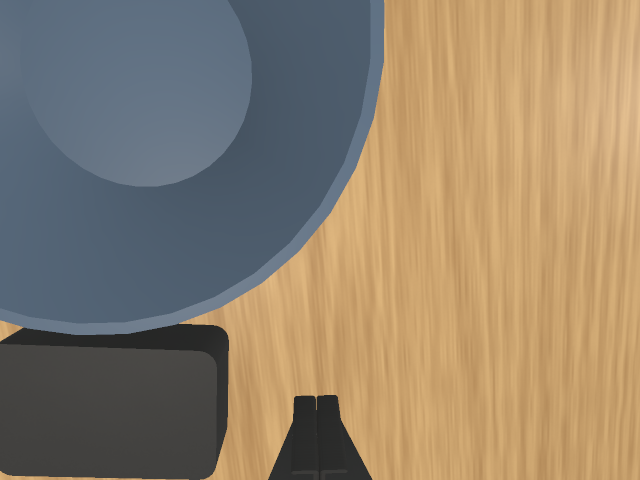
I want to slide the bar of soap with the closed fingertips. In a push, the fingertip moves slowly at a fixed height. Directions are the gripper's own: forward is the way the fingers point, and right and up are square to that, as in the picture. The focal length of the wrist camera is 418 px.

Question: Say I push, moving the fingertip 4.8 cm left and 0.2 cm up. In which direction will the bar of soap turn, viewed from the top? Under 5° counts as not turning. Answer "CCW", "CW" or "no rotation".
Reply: no rotation
